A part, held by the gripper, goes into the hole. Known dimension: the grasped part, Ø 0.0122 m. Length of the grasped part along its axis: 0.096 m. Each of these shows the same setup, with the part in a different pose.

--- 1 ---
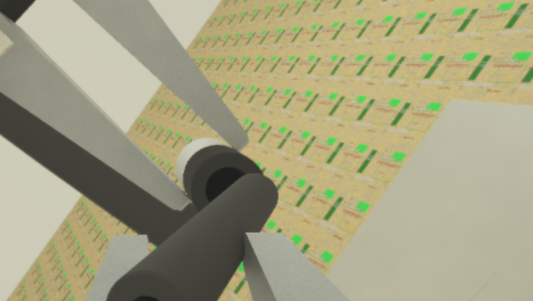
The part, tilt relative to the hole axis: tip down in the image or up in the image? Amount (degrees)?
down, 0.4 deg
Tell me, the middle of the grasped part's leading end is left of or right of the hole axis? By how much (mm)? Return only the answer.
right, 4 mm
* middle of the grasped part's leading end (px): [255, 195]

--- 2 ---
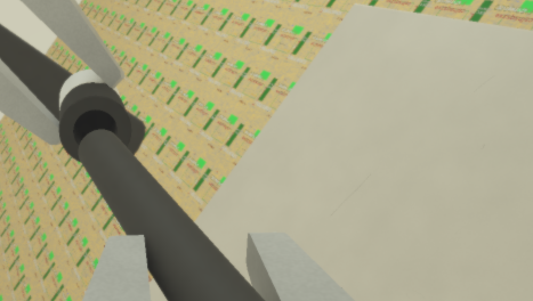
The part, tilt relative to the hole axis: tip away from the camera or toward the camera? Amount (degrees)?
toward, 2.8 deg
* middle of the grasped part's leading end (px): [99, 150]

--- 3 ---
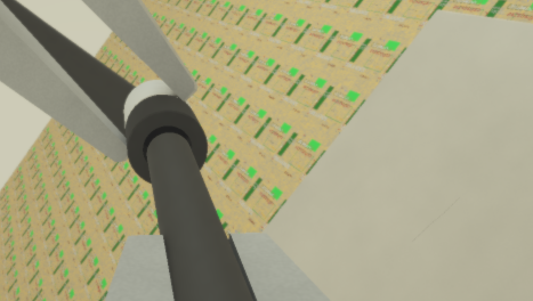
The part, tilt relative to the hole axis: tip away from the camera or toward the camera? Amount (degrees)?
away, 0.2 deg
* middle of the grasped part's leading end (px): [168, 153]

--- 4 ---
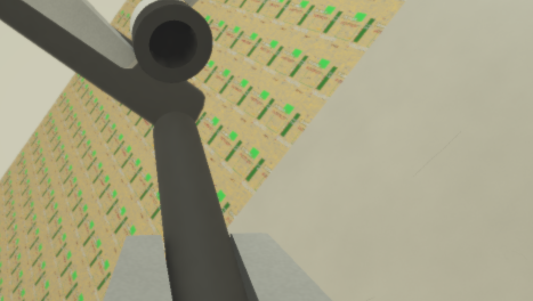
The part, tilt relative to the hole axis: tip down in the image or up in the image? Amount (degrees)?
up, 4.9 deg
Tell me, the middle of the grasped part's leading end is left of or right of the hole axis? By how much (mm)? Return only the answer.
0 mm
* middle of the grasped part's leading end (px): [175, 132]

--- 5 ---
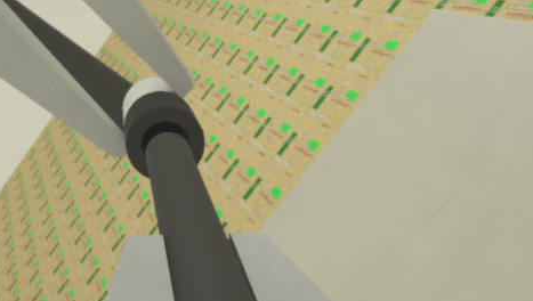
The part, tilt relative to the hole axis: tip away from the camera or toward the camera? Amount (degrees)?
0.0 deg
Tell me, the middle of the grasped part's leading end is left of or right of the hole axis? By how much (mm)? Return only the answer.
0 mm
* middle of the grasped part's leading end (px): [167, 153]

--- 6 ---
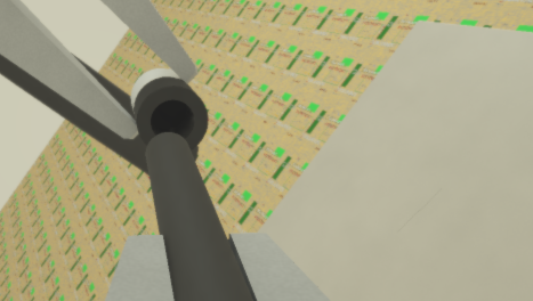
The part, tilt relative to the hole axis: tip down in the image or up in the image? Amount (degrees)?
up, 2.7 deg
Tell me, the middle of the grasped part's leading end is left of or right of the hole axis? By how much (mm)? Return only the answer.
left, 4 mm
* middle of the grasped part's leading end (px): [167, 153]

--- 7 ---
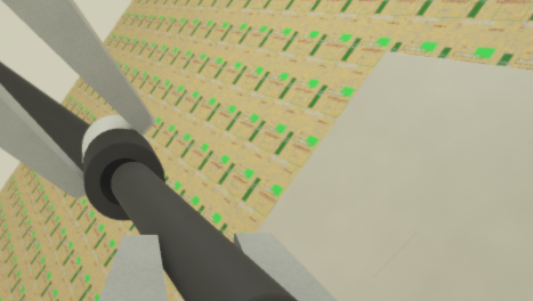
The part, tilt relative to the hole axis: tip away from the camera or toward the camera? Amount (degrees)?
away, 2.2 deg
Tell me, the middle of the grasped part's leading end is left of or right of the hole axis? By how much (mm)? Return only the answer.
right, 2 mm
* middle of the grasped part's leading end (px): [132, 183]

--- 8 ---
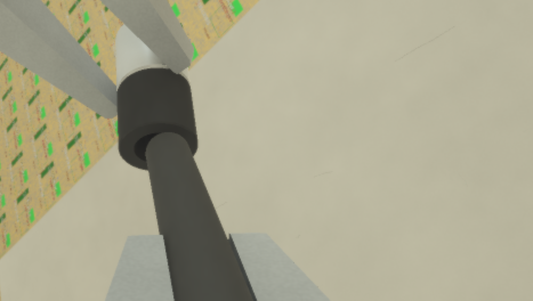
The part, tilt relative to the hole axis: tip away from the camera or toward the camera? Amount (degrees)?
away, 34.4 deg
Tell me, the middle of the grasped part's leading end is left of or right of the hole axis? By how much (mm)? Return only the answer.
right, 3 mm
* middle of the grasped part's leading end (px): [167, 153]
